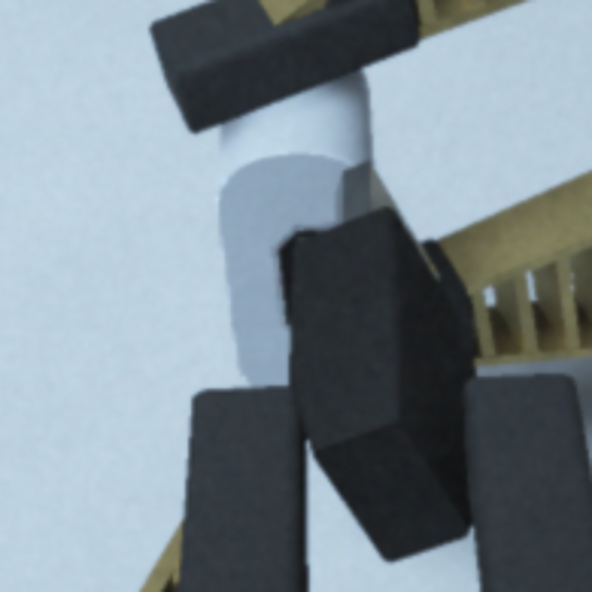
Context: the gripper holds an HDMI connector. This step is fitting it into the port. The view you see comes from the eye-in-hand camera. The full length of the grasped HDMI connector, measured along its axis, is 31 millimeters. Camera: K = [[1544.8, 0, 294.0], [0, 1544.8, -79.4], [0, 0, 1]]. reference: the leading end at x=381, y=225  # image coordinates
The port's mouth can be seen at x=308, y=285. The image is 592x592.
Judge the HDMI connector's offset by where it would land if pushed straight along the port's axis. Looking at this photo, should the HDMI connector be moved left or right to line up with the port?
It should be moved left.
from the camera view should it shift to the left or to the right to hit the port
to the left
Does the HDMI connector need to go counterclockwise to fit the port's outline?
No
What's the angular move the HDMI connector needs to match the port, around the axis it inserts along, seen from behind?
23.6 degrees clockwise
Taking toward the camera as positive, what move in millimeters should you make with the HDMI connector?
-10.1 mm
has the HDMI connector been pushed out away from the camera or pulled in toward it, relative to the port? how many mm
pulled in toward the camera, 10.1 mm
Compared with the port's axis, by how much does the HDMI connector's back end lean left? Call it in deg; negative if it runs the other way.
1.1
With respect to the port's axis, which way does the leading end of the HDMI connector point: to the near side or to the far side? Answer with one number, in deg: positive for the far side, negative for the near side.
6.7
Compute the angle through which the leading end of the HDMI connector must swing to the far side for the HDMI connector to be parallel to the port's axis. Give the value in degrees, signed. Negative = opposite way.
-6.7
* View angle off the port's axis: 46.3°
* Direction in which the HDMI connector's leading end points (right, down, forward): [0.03, -0.44, 0.90]
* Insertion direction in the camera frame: [0.00, -0.54, 0.84]
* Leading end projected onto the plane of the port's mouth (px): x=380, y=205
